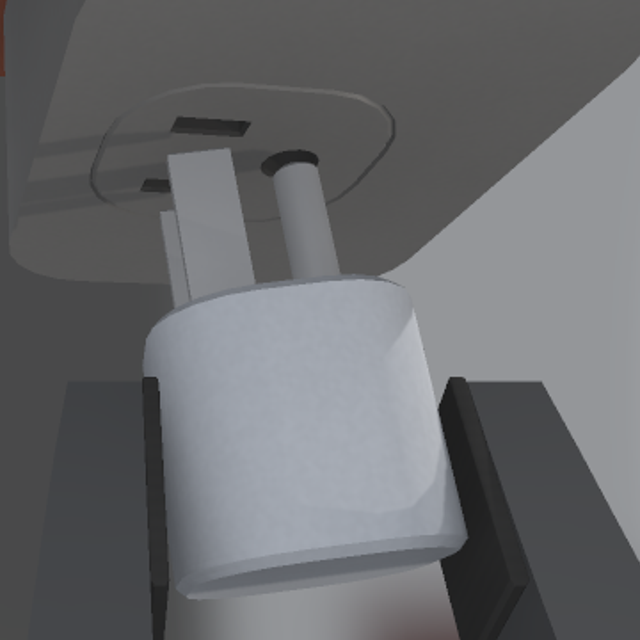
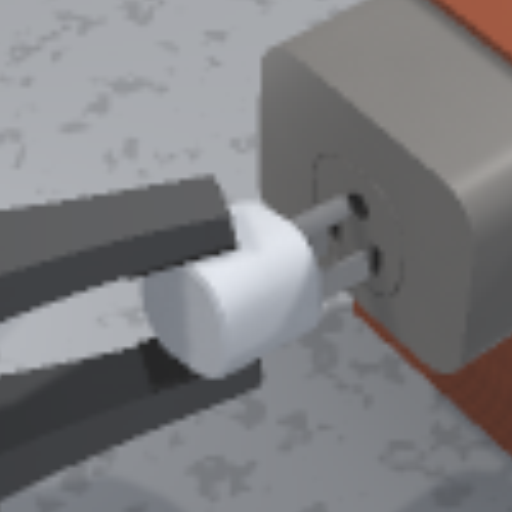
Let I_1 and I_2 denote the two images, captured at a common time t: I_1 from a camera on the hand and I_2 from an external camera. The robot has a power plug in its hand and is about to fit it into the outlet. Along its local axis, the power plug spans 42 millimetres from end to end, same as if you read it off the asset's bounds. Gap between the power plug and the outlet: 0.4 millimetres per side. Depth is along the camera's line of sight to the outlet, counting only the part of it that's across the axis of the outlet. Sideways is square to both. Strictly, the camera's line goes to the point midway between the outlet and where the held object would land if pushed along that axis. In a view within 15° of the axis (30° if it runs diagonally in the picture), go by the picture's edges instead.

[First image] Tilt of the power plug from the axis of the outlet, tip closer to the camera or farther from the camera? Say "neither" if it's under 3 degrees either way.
neither
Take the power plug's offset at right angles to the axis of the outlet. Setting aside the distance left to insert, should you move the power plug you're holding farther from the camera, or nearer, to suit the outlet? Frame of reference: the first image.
Farther
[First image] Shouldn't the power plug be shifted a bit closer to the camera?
No
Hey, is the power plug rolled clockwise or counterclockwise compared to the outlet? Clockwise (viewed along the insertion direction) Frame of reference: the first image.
counterclockwise
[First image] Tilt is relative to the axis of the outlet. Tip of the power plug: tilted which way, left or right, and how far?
4° to the left
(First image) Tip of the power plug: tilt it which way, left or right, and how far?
4° to the right
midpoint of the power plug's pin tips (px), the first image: (239, 176)
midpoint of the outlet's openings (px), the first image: (238, 161)
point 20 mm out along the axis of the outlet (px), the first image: (256, 335)
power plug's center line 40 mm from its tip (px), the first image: (311, 553)
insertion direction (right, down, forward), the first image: [-0.05, -0.94, 0.33]
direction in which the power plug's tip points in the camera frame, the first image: [-0.13, -0.94, 0.32]
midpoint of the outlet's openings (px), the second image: (357, 225)
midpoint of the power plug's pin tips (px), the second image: (345, 229)
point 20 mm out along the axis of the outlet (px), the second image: (280, 270)
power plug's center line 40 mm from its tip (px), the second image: (188, 309)
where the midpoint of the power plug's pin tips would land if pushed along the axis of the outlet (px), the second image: (354, 224)
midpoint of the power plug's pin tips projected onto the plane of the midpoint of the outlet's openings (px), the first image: (237, 157)
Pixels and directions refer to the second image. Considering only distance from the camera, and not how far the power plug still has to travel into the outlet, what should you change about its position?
Move it closer to the camera
